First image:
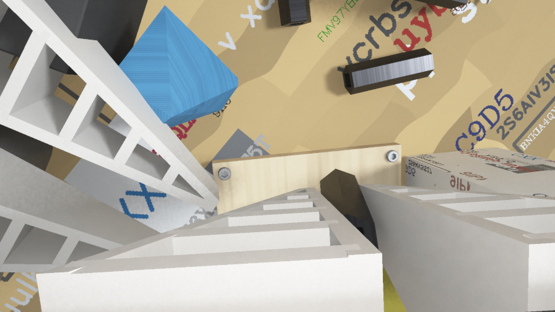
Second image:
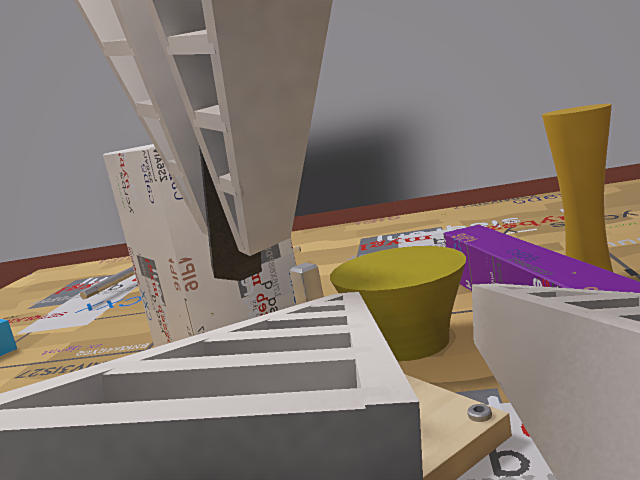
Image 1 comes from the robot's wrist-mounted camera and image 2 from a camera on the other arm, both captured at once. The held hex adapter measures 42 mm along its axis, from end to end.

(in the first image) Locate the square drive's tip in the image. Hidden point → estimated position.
(334, 234)
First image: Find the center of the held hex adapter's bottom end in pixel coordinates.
(338, 187)
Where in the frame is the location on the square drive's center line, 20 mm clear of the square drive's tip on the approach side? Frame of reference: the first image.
(353, 258)
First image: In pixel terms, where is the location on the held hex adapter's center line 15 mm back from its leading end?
(342, 202)
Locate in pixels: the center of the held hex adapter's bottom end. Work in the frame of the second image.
(236, 269)
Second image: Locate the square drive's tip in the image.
(303, 265)
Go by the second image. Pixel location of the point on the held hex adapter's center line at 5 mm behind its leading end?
(235, 252)
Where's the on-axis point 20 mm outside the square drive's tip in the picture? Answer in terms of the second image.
(290, 199)
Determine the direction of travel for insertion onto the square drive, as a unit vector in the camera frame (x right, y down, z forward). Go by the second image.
[0.18, 0.96, 0.23]
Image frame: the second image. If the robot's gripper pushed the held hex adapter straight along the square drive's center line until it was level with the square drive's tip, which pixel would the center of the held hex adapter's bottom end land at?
(240, 289)
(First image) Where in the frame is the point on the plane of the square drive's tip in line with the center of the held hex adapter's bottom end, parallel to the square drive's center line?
(333, 183)
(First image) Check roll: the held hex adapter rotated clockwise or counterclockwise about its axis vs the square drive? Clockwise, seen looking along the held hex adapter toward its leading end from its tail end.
Counterclockwise
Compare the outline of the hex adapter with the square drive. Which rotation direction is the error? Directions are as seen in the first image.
Counterclockwise
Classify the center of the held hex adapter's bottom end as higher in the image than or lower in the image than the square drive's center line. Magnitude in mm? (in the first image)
21.0 mm higher
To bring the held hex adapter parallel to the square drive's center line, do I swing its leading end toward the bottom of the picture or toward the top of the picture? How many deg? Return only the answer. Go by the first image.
2° down
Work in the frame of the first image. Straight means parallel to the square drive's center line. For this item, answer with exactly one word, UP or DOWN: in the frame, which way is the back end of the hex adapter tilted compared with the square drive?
DOWN
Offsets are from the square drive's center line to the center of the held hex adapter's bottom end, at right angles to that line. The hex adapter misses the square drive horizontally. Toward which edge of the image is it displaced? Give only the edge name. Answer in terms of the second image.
left
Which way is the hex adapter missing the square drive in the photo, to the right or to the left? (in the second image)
It's missing it to the left.
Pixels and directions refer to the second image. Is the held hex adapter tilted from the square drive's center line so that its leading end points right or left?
Left
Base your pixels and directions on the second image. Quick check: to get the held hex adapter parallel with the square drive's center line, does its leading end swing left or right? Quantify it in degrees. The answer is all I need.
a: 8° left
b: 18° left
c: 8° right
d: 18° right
c
